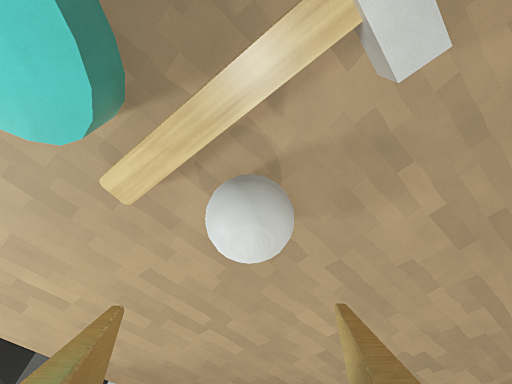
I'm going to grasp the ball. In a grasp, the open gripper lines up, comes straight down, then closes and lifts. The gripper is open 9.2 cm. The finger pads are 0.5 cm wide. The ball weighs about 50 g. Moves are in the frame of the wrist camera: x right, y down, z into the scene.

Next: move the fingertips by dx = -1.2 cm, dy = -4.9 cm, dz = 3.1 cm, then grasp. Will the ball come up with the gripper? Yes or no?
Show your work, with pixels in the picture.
Open fingertips: (128, 194) and (297, 193)
Their height above the table: 3.6 cm
Way in: clear.
The fingers overlap it by 0.8 cm from their tips.
They only catch its edge, so the first finger pushes it aside.
Answer: No

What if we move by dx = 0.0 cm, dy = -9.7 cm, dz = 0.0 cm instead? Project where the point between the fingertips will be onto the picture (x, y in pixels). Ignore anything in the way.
(229, 83)

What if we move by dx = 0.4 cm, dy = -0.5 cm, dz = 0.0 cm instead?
(239, 296)
